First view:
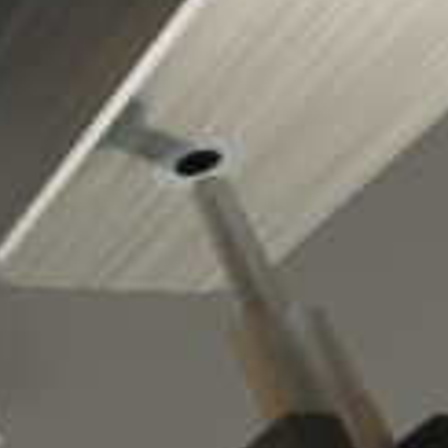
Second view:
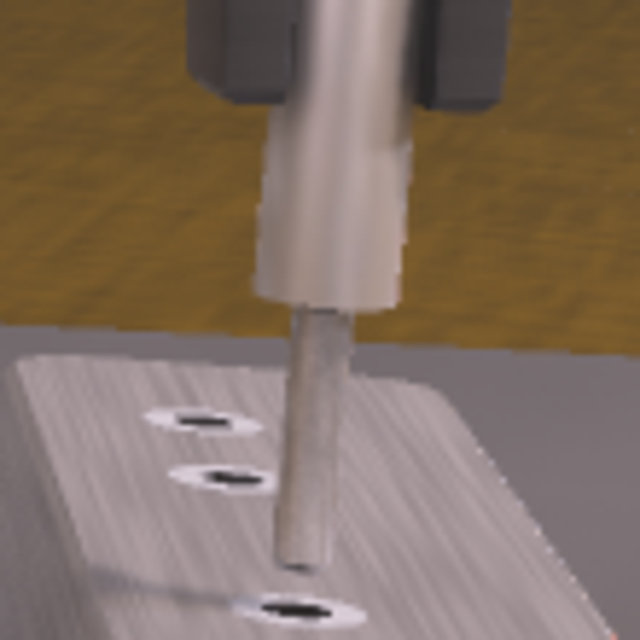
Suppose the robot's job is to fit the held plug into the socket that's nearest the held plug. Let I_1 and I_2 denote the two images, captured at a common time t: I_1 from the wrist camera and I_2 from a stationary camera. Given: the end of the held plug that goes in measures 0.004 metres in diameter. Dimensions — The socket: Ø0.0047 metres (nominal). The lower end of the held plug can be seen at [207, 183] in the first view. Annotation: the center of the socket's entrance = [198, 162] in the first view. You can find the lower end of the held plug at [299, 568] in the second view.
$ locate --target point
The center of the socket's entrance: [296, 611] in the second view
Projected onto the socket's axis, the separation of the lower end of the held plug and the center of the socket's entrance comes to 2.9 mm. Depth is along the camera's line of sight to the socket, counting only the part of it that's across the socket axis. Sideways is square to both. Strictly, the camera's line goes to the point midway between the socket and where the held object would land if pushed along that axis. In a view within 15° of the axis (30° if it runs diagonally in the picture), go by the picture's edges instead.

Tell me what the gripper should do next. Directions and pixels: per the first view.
It's lined up and straight, so push it straight in.
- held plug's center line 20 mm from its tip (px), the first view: [284, 347]
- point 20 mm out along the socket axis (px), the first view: [272, 321]
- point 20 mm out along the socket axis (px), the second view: [324, 310]
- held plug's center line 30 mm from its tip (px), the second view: [342, 113]
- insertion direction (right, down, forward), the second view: [-0.10, 0.96, 0.27]
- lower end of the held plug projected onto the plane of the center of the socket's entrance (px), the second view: [295, 611]
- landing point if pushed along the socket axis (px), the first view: [197, 162]
